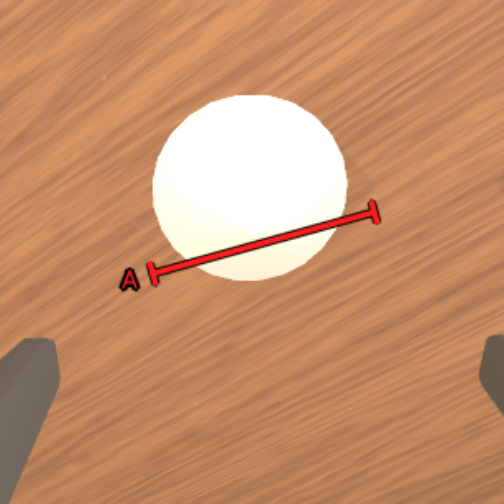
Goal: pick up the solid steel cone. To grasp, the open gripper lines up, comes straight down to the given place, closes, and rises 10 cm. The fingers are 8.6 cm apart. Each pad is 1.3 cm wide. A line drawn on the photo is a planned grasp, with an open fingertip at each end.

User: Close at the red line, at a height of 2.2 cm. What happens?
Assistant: It slips out of the fingers as they lift.
